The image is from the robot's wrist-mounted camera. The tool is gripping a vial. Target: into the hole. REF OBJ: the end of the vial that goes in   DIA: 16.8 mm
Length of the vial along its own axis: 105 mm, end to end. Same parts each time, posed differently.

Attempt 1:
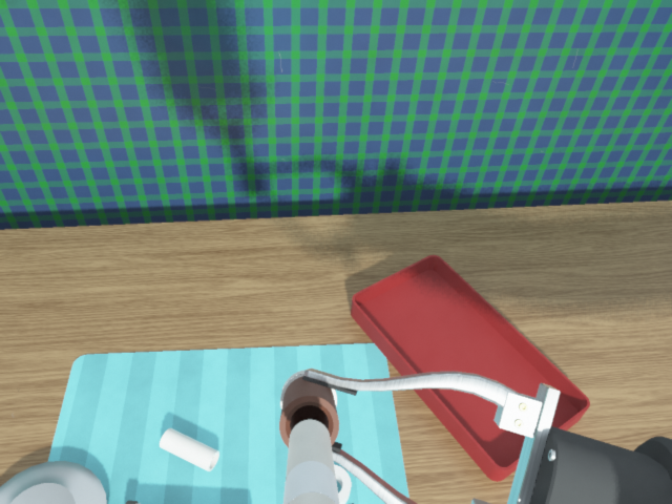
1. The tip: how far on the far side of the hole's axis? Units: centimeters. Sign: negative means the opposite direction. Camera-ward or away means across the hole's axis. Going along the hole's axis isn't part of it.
0.01
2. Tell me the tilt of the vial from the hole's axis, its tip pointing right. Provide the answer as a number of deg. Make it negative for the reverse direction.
0
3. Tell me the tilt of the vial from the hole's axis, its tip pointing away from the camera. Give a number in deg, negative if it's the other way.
0
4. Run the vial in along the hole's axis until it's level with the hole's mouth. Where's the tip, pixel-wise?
[309, 426]
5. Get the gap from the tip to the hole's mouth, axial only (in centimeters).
1.99 cm

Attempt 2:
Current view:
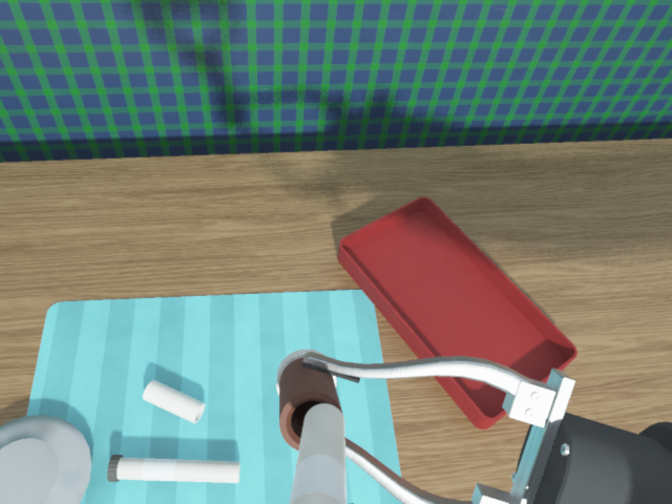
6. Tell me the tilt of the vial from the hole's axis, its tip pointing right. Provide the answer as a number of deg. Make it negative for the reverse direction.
5
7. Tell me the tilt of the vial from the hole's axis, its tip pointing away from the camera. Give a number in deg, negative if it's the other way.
4
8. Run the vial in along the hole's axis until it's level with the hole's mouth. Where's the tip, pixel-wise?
[324, 420]
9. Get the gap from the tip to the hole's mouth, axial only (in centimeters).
0.23 cm

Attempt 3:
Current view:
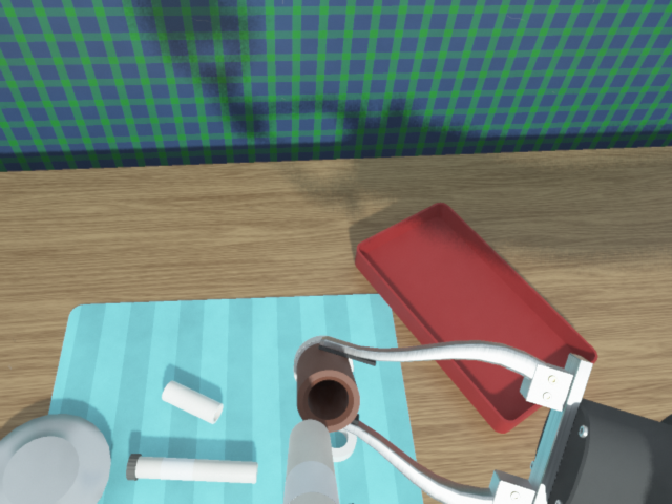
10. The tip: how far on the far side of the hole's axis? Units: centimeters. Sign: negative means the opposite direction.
1.35
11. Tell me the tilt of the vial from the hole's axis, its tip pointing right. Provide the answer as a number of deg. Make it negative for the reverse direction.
0
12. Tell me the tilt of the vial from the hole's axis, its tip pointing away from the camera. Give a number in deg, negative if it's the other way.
6
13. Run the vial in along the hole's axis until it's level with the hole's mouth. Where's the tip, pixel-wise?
[309, 434]
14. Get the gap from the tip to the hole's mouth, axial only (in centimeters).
0.47 cm

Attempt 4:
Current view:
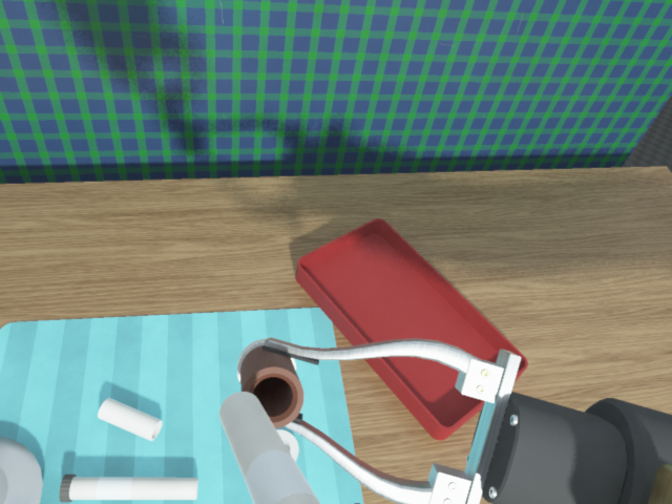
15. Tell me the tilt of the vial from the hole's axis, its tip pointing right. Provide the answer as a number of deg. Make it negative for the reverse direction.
-10
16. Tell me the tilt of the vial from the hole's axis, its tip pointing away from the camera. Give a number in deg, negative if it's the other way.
-7
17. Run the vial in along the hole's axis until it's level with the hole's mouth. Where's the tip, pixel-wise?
[239, 400]
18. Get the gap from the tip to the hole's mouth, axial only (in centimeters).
1.33 cm

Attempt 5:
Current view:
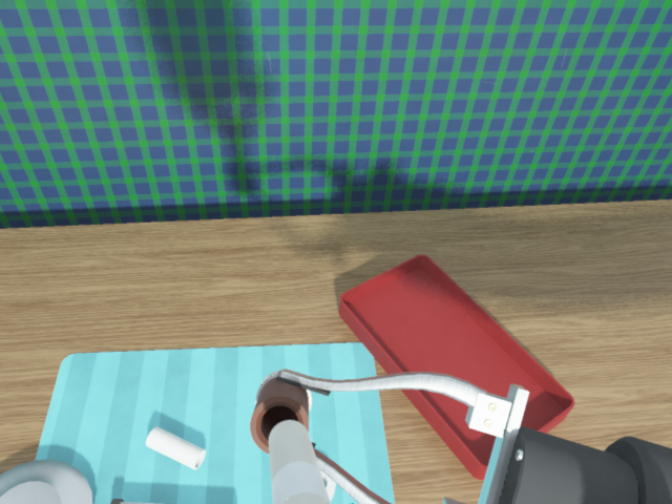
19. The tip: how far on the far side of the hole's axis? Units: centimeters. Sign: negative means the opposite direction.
-0.15
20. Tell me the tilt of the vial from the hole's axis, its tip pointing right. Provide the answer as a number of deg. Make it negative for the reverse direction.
-5
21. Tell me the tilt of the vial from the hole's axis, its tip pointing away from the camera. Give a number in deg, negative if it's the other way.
1
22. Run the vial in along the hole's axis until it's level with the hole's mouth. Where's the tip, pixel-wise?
[290, 423]
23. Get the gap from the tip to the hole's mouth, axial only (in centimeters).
2.42 cm

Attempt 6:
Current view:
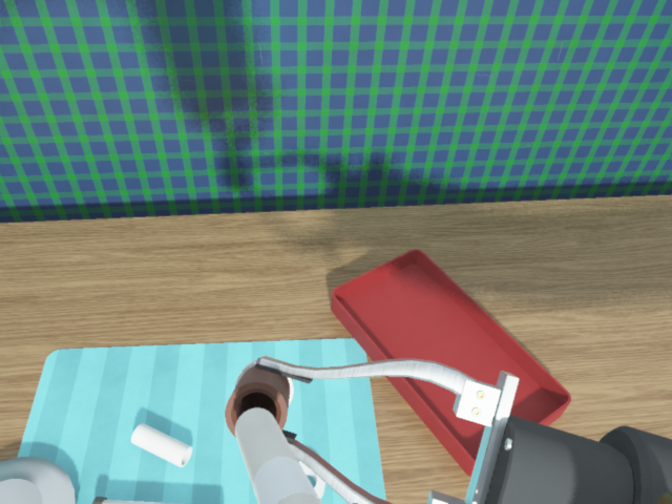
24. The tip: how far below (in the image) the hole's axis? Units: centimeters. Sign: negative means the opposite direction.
0.23
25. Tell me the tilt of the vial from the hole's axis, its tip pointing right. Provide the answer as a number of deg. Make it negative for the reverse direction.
-13
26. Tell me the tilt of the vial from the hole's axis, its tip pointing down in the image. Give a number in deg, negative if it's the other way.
-4
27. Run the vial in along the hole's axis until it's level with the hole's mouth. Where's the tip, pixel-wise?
[258, 418]
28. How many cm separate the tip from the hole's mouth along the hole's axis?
Can't tell exactly from nearly end-on: probably 0.40 to 3.10 cm. A side view would settle it.

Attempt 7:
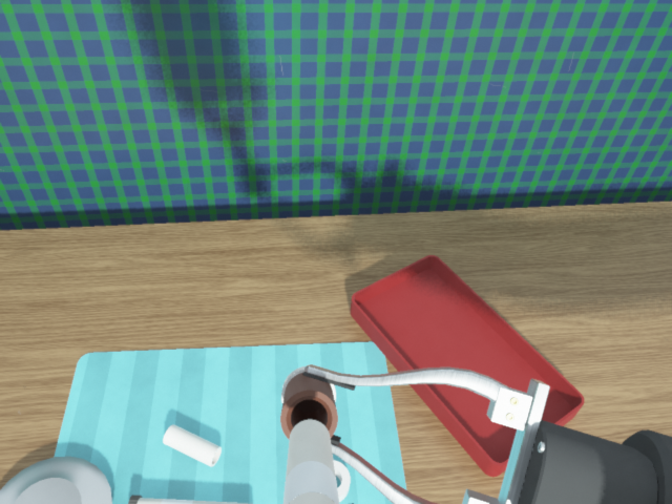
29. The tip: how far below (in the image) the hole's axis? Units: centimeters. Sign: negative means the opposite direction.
0.00
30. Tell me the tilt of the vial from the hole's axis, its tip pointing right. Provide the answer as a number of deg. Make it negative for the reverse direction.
0
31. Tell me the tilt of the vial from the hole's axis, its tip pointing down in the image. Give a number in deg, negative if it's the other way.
0
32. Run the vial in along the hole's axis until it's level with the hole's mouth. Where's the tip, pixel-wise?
[309, 419]
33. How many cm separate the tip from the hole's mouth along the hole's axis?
Can't tell exactly from nearly end-on: probably 2.10 to 5.10 cm. A side view would settle it.

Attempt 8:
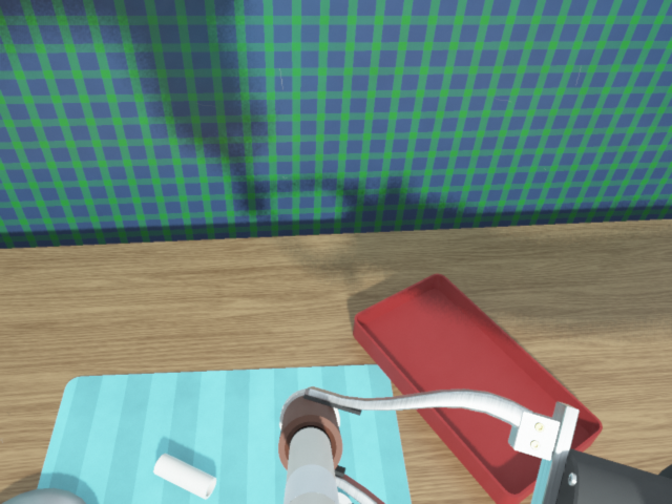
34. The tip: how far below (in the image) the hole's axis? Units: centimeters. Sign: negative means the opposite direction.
-0.03
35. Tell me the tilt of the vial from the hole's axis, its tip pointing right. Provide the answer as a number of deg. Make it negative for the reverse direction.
0
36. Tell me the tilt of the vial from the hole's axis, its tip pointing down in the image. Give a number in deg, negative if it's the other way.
0
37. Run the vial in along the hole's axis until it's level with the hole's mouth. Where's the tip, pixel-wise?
[310, 447]
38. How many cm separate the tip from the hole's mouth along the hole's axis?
Can't tell exactly from nearly end-on: probably 0.00 to 1.80 cm. A side view would settle it.
